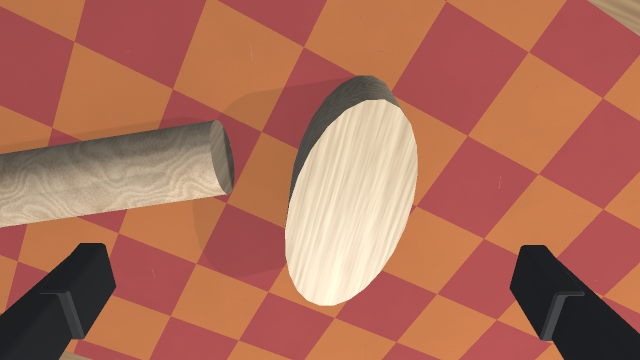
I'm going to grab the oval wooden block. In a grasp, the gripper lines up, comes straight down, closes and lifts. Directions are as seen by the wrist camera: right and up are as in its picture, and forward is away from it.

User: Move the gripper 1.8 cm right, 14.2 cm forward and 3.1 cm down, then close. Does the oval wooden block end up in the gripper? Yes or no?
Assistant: No

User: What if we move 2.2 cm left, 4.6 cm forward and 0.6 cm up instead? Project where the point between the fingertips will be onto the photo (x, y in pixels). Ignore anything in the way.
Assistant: (255, 224)

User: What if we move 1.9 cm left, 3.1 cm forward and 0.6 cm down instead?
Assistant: (257, 266)

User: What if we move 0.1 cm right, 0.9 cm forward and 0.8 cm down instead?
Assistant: (319, 286)

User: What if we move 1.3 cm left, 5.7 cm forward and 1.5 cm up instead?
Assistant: (283, 198)

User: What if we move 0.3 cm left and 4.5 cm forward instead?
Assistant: (308, 240)

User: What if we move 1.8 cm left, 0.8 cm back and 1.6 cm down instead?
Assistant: (235, 343)

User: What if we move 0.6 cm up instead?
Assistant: (314, 242)
